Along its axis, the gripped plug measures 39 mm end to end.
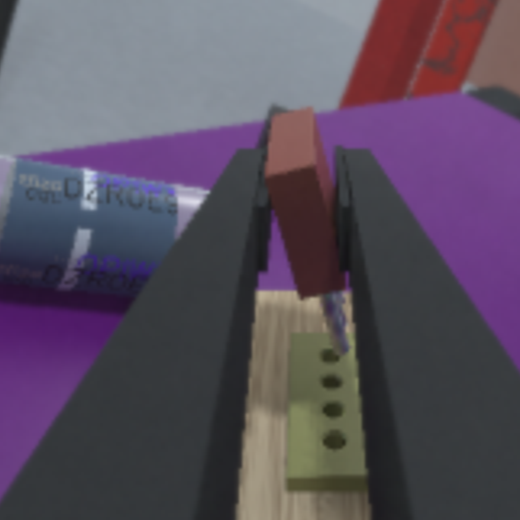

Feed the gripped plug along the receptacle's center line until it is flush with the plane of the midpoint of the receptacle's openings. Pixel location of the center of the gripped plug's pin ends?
(337, 363)
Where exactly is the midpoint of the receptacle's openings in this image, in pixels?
(332, 394)
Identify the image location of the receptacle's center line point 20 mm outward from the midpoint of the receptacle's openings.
(334, 302)
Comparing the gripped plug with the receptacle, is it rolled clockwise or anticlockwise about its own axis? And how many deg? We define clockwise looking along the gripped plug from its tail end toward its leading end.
0°
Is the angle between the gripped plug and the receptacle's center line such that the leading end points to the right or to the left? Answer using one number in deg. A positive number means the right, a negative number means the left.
15
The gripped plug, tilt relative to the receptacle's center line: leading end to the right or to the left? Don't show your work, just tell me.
Right
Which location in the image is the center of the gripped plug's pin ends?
(339, 313)
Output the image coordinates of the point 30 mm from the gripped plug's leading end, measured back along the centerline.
(302, 180)
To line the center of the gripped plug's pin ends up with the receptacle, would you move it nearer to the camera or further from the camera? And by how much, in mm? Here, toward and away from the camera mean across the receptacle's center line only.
Nearer, 9.6 mm
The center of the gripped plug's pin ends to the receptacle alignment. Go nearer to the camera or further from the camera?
Nearer
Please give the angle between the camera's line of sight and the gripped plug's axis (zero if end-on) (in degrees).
58°
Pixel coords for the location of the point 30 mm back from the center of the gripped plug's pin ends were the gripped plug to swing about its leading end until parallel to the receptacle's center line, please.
(342, 176)
